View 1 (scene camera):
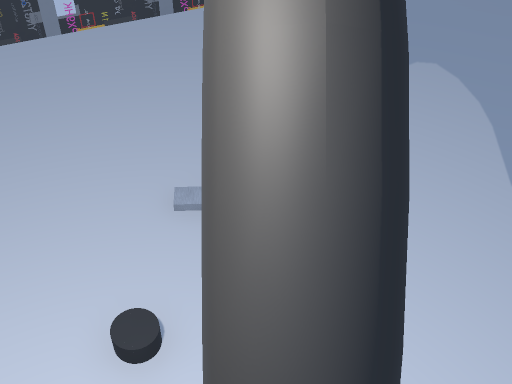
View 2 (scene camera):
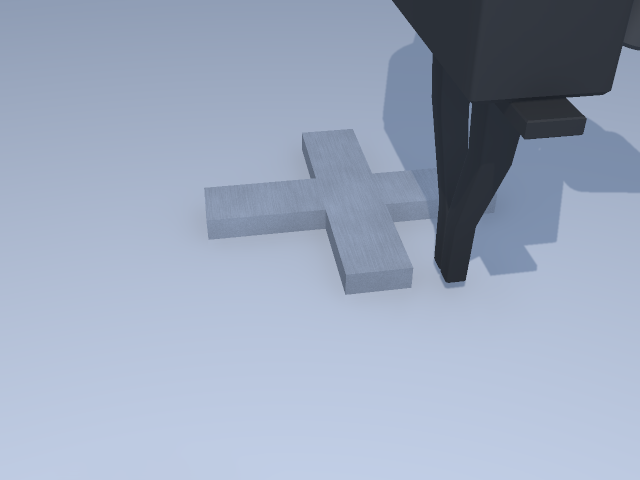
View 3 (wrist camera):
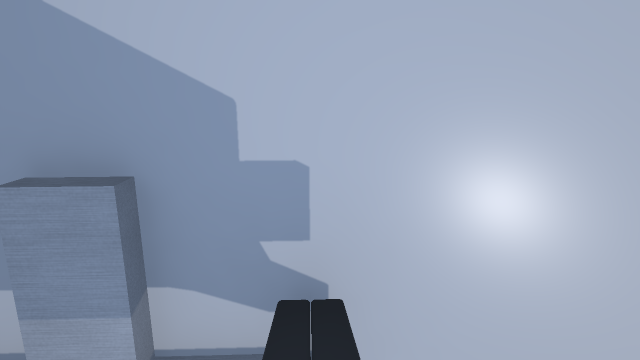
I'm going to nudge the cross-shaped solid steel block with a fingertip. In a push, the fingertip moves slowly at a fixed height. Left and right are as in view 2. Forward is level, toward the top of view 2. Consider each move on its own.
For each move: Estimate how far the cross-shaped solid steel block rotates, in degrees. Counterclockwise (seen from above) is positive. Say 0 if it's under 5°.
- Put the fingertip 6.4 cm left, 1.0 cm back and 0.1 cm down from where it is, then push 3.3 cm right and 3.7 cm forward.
19
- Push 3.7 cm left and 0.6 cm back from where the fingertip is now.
-17
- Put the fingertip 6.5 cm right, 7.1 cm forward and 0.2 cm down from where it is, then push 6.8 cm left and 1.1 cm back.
0
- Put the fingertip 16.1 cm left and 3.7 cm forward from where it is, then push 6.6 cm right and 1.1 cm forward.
0
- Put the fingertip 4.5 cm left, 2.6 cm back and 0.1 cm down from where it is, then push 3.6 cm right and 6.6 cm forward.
31
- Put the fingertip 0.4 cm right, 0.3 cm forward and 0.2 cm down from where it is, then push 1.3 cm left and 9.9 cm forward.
44
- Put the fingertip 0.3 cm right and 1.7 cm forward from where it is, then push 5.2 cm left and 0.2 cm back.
-24
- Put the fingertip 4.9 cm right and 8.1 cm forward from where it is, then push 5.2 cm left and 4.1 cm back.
-15
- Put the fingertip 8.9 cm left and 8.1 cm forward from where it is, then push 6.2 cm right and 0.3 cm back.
-24
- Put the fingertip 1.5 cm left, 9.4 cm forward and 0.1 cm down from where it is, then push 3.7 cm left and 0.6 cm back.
18
